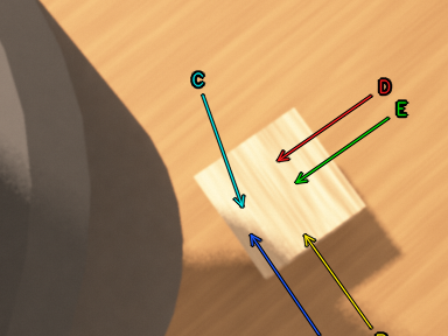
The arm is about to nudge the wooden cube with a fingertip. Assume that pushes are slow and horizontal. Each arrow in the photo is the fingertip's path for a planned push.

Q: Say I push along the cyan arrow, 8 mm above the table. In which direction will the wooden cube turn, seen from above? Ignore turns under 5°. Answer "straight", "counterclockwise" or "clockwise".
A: counterclockwise
